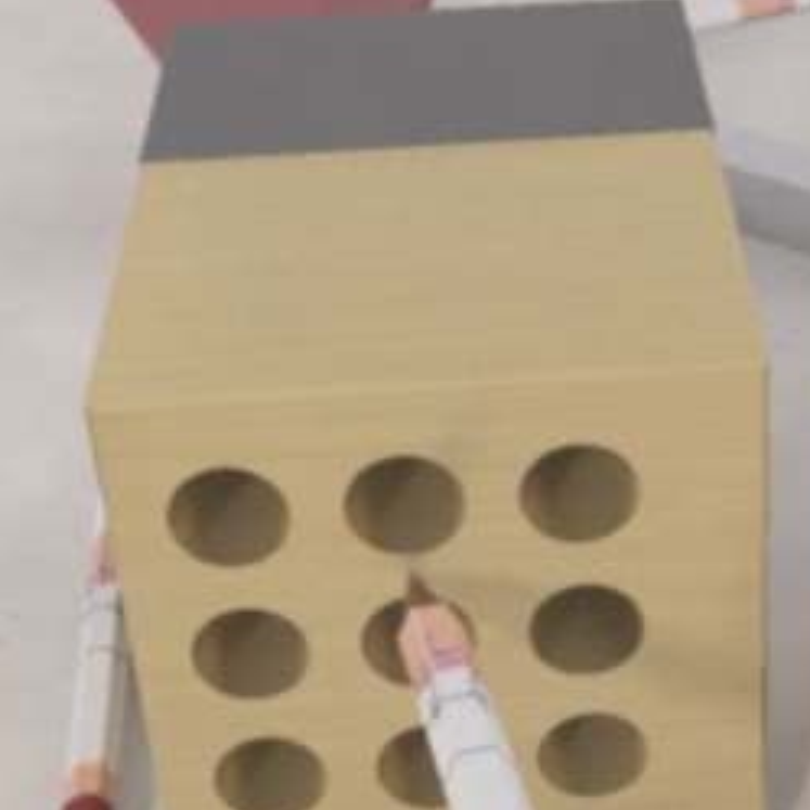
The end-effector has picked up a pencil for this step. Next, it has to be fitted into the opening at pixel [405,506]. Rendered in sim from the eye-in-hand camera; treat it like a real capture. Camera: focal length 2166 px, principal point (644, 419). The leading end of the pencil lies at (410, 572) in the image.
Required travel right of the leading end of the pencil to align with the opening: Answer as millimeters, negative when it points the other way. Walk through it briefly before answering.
Leading end at (410, 572), opening at (405, 506)
Gap along the axis ≈ 0.2 mm
Pushed straight in, it lands at (410, 570)
Its miss has a component of 6.5 px right
Scale that way ≈ 8.84 px/mm
Offset = 6.5 / 8.84 = 0.7 mm
=> -0.7
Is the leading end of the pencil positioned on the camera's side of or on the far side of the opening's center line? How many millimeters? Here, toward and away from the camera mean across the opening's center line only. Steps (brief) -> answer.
Leading end at (410, 572), opening at (405, 506)
Gap along the axis ≈ 0.2 mm
Pushed straight in, it lands at (410, 570)
Its miss has a component of 64.6 px away from the camera
Scale that way ≈ 7.11 px/mm
Offset = 64.6 / 7.11 = 9.1 mm
=> 9.1 mm to the far side
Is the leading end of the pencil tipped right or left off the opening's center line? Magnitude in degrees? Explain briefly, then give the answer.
Leading end at (410, 572)
30 mm back along its center line: (455, 704)
If it were straight, that would be at (408, 747)
The difference has a component of 46.2 px right
At about 9.76 px/mm, that's 46.2 / 9.76 = 4.7 mm
Its back end leans asin(4.7 / 30) = 9° that way, so its leading end points left
=> 9 degrees left
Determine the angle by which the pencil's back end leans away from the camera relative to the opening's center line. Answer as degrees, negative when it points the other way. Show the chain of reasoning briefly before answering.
Leading end at (410, 572)
30 mm back along its center line: (455, 704)
If it were straight, that would be at (408, 747)
The difference has a component of 37.5 px towards the camera
At about 7.41 px/mm, that's 37.5 / 7.41 = 5.1 mm
Its back end leans asin(5.1 / 30) = 10° that way, so its leading end points away from the camera
=> -10
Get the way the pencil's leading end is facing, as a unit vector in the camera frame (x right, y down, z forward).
[-0.25, -0.39, 0.89]
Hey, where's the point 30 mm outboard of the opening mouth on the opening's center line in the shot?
(402, 677)
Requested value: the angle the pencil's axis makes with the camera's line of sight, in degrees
29
